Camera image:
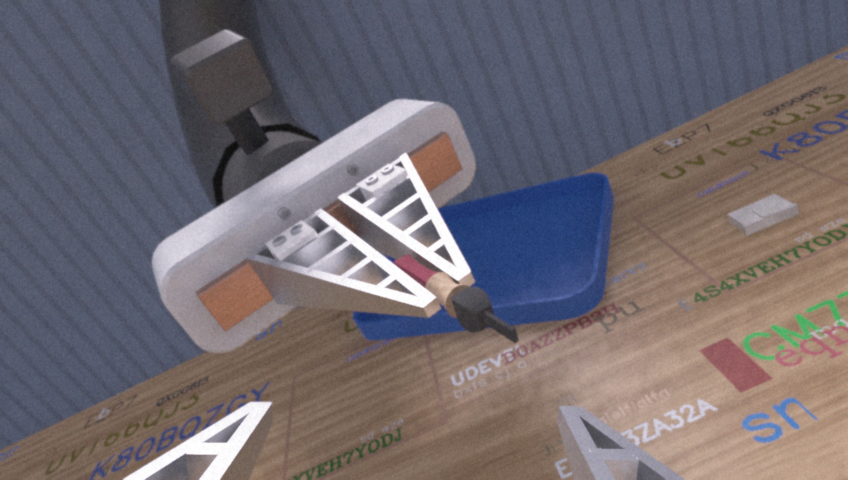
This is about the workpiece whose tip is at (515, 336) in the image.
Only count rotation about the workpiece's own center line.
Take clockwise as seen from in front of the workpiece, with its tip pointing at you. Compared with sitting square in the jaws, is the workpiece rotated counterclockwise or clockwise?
clockwise
